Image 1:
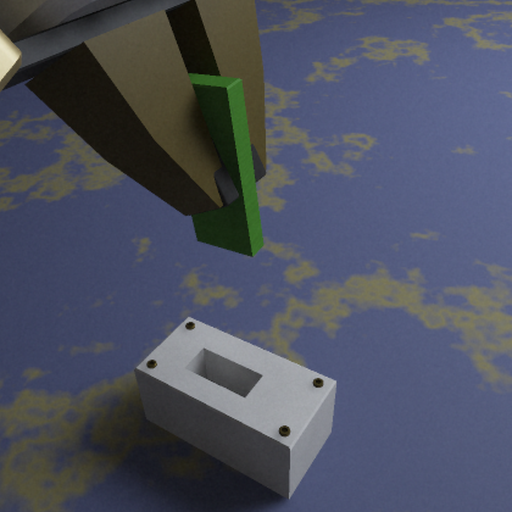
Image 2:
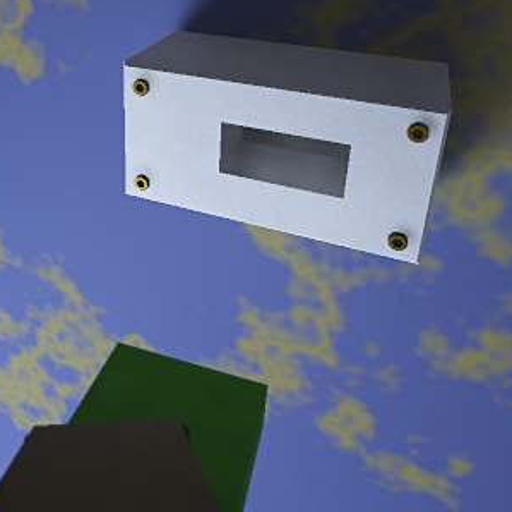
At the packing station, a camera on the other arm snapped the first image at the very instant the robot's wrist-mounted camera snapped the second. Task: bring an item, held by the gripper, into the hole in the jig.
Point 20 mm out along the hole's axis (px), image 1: (220, 337)
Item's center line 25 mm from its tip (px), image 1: (218, 182)
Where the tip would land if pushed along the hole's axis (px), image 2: (277, 199)
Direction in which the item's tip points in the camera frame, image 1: [0.15, 0.73, 0.66]
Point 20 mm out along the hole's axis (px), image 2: (258, 200)
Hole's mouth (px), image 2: (281, 159)
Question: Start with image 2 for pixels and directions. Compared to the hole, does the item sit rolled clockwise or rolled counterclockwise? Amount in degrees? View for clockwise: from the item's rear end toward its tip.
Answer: 0°
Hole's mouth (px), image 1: (223, 371)
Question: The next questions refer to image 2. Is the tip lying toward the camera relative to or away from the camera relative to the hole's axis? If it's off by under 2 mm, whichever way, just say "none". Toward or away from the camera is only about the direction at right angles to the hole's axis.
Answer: Away
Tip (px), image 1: (230, 244)
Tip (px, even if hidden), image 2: (189, 379)
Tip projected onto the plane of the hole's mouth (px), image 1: (237, 355)
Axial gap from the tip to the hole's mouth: 57.7 mm
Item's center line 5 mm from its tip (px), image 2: (179, 404)
